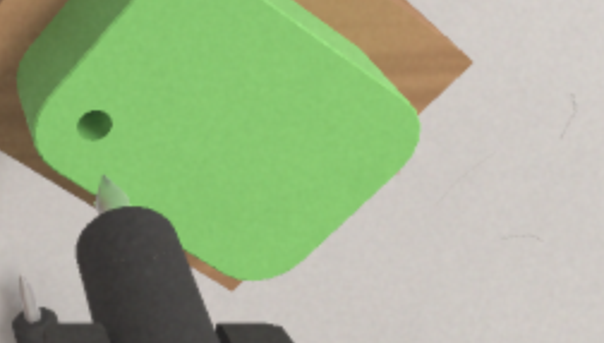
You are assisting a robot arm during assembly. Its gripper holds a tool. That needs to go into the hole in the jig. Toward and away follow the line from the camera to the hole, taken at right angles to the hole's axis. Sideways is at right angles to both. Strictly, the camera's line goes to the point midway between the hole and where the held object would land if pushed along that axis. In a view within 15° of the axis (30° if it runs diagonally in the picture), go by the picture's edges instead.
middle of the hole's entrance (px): (94, 125)
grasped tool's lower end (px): (103, 176)
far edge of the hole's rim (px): (100, 139)
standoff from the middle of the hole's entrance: 10.0 mm
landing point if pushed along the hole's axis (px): (90, 142)
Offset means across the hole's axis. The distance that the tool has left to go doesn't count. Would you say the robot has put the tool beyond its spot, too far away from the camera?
Yes
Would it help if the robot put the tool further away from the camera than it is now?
No
